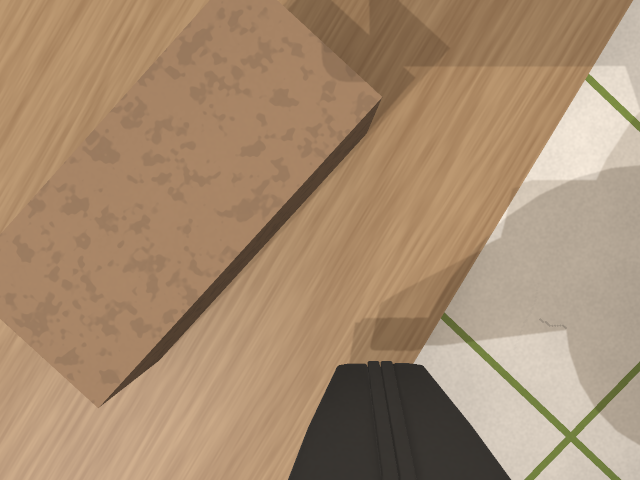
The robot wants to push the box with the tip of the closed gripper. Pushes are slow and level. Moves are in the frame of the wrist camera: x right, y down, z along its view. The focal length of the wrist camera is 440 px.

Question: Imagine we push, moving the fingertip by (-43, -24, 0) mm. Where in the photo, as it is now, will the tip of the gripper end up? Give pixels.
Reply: (153, 250)

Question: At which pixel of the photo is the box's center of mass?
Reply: (192, 196)

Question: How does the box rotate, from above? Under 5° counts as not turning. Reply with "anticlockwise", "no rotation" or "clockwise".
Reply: clockwise

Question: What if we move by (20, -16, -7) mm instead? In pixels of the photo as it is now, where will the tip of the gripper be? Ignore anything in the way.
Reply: (497, 300)
